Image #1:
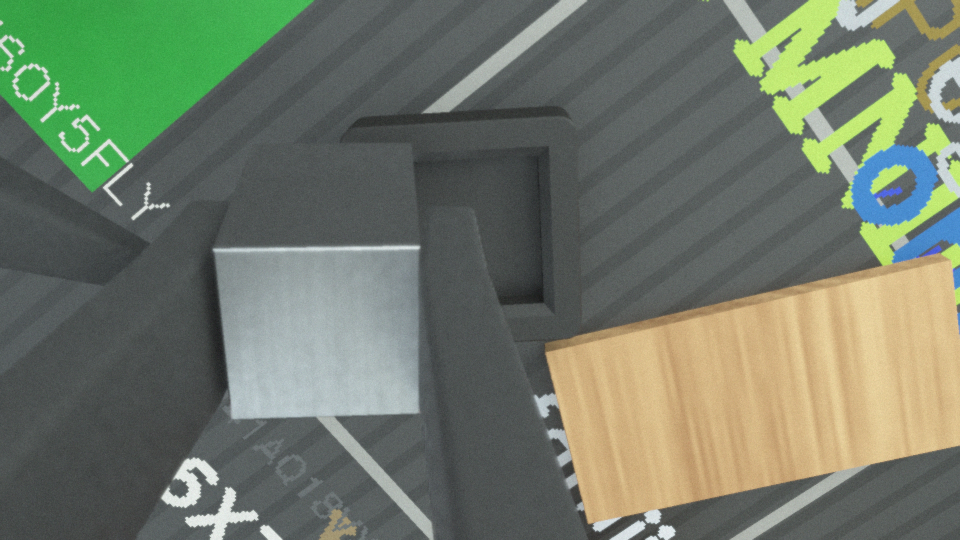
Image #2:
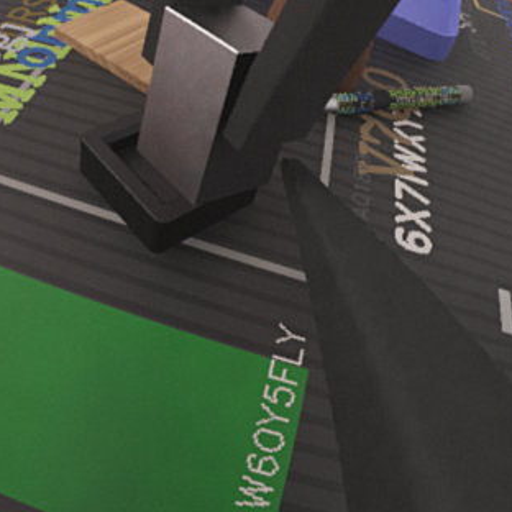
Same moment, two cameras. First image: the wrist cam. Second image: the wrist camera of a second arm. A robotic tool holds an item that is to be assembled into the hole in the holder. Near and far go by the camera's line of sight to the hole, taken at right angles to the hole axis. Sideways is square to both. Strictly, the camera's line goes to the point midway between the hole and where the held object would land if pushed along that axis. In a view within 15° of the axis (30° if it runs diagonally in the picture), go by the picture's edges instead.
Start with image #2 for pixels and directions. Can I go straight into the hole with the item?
No. Swing the item's tail end 2.3° to the left and 10.9° toward the viewer, pivoting on its tip. Turn it 4.7° anticlockwise, as seen from its tail end. Move the item 9.3 mm to the left and 21.3 mm away from the viewer. Then push it straight in.
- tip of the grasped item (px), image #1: (335, 214)
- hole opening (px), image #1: (464, 237)
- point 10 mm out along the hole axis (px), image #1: (462, 252)
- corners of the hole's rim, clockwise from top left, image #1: (380, 165), (538, 157), (544, 306), (393, 314)
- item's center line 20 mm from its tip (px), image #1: (330, 266)
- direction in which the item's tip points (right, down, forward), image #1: [-0.09, -0.45, 0.89]
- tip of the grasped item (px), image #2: (202, 167)
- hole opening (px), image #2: (173, 150)
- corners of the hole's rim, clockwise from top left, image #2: (108, 139), (179, 110), (238, 162), (165, 198)
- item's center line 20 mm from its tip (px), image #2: (220, 102)
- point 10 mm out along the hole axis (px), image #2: (177, 126)
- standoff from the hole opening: 15.6 mm
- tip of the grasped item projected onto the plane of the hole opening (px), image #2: (192, 205)
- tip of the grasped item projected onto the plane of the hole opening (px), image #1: (349, 194)
